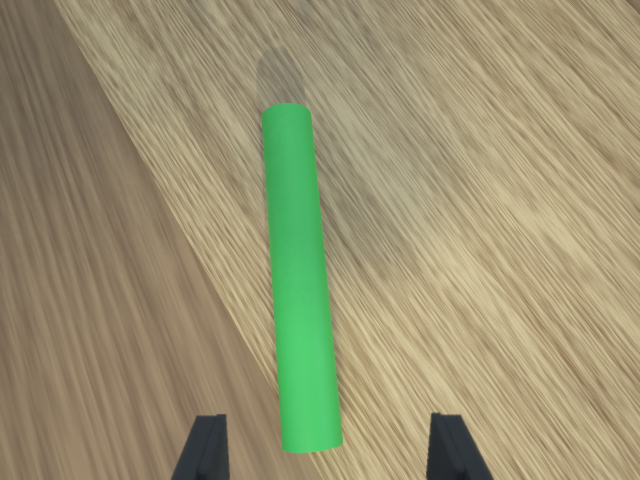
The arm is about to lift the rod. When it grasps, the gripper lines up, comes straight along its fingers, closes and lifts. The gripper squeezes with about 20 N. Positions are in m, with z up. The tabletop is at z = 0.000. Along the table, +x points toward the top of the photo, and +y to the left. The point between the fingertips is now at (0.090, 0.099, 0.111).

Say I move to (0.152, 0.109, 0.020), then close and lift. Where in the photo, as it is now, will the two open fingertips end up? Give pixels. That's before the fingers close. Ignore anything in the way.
(251, 266) and (349, 266)

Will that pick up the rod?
Yes
